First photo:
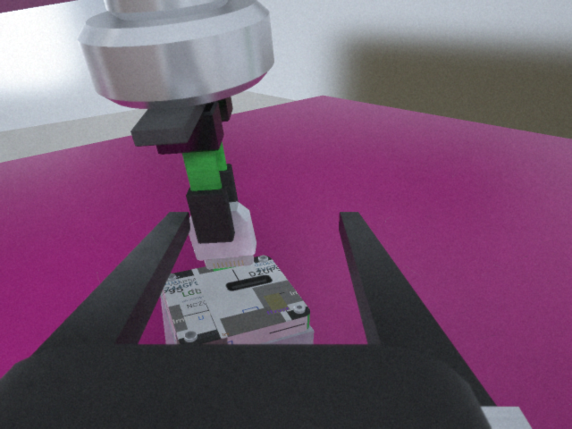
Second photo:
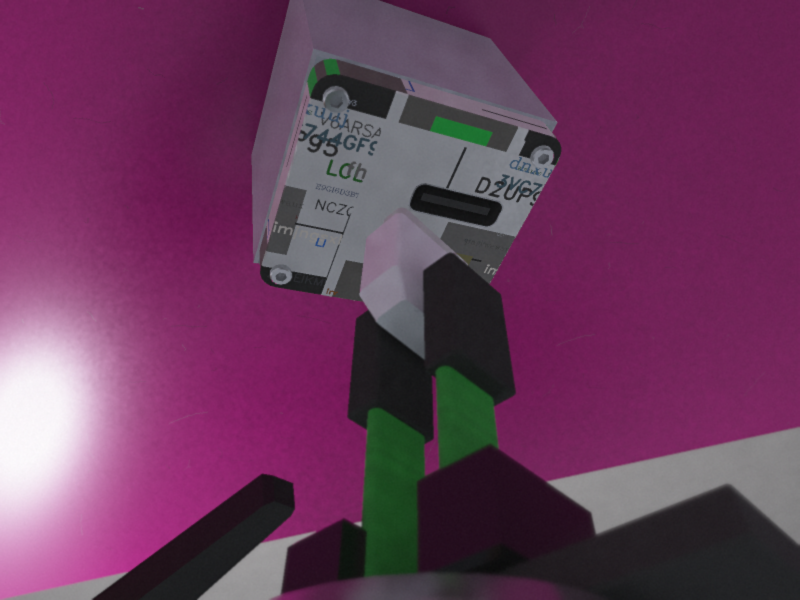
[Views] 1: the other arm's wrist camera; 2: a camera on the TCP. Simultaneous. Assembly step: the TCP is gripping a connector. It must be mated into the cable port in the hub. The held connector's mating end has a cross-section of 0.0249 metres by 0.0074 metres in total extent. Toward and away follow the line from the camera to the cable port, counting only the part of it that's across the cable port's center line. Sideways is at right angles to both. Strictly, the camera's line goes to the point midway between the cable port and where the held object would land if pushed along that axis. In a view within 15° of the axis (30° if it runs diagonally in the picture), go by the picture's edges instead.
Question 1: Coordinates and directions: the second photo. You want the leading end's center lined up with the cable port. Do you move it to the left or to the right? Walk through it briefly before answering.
Leading end at (426, 245), cable port at (456, 206)
Gap along the axis ≈ 17.2 mm
Pushed straight in, it lands at (413, 206)
Its miss has a component of 40.7 px to the left
Scale that way ≈ 3.82 px/mm
Offset = 40.7 / 3.82 = 10.7 mm
=> Right

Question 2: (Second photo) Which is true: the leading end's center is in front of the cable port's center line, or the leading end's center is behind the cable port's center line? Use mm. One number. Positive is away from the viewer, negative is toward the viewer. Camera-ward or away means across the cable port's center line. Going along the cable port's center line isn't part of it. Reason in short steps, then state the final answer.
The second photo: leading end at (426, 245), cable port at (456, 206)
The first photo: leading end at (230, 263), cable port at (249, 282)
Let g be the gap along the axis, d the offset away from the second photo's camera, and s the offset to the right in the second photo
s ≈ -10.6 mm
In the second photo it looks 5.6 mm out along the axis: 0.59 g + 0.81 d + 0.04 s = 5.6
In the first photo it looks 10.3 mm out along the axis: 0.82 g - 0.29 d + 0.49 s = 10.3
Solving: g = 17.1 mm, d = -5.0 mm
=> -5.0

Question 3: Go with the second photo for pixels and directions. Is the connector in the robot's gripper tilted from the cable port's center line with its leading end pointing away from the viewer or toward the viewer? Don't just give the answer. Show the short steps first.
Leading end at (426, 245)
10 mm back along its center line: (427, 269)
If it were straight, that would be at (435, 270)
The difference has a component of 3.4 px toward the viewer
At about 3.31 px/mm, that's 3.4 / 3.31 = 1.0 mm
Its tail end leans asin(1.0 / 10) = 6° that way, so its leading end points away from the viewer
=> Away

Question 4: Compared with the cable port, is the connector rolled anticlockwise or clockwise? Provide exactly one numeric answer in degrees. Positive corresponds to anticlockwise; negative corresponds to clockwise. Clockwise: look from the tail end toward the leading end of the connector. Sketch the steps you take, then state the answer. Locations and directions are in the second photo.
Across its leading end, its midline runs from (415, 253) to (438, 236)
Matched to the cable port, that would run from (421, 256) to (432, 233)
So it's rolled about 25° clockwise
=> -25

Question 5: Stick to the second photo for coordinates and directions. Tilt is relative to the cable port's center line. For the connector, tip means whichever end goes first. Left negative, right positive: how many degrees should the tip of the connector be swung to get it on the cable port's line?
-10°

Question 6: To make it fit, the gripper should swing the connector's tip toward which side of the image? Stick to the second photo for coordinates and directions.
Left
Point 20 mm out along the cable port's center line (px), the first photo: (249, 251)
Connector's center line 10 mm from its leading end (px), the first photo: (226, 247)
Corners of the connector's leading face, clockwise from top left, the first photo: (208, 260), (254, 256), (253, 265), (205, 270)
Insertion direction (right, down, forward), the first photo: [-0.03, 0.90, 0.43]
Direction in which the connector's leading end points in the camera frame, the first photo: [0.14, 0.83, 0.53]
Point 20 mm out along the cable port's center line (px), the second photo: (476, 250)
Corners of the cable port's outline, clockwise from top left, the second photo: (418, 182), (505, 203), (492, 227), (407, 208)
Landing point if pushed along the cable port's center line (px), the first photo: (231, 290)
